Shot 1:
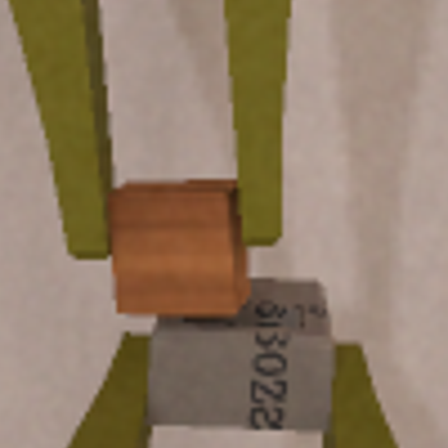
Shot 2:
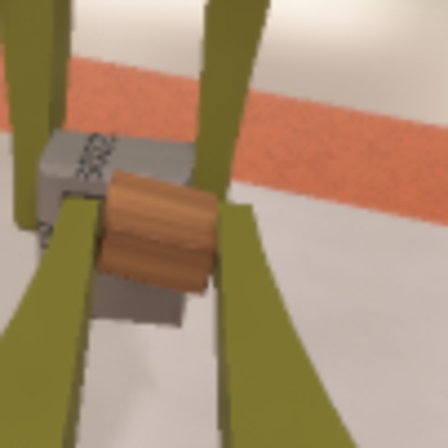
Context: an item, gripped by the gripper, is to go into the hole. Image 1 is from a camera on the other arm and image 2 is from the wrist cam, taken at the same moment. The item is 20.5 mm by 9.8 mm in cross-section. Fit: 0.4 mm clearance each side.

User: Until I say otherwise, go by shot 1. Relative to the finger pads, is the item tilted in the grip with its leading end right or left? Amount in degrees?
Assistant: 0°

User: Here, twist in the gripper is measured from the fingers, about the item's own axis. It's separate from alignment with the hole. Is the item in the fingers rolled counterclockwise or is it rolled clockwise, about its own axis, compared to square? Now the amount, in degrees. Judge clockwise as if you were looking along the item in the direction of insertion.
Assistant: Clockwise, 14°

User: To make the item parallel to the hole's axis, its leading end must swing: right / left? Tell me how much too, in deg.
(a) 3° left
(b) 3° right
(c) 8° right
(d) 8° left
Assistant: d

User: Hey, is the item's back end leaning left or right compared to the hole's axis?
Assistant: Left

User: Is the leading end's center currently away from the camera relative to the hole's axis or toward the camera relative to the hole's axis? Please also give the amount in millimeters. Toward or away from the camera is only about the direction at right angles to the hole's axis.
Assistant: Toward, 6.9 mm

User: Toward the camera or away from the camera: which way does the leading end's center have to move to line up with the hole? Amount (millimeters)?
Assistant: Away, 6.9 mm

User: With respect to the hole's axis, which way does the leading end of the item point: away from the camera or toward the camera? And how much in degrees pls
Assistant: 0°

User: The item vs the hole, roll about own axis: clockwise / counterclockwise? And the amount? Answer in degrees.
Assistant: Clockwise, 14°
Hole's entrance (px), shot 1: [241, 315]
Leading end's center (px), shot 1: [184, 305]
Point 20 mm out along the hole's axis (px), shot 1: [248, 202]
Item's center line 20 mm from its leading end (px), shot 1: [174, 187]
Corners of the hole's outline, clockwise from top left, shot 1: [182, 303], [302, 309], [303, 328], [177, 322]
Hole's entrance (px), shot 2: [113, 219]
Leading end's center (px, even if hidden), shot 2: [158, 202]
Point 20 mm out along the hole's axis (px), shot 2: [92, 278]
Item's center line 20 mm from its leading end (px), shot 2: [156, 261]
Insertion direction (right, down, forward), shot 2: [0.08, -0.30, 0.95]
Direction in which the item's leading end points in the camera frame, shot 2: [-0.05, -0.30, 0.95]
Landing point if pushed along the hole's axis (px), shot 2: [161, 192]
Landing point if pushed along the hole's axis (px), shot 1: [183, 326]
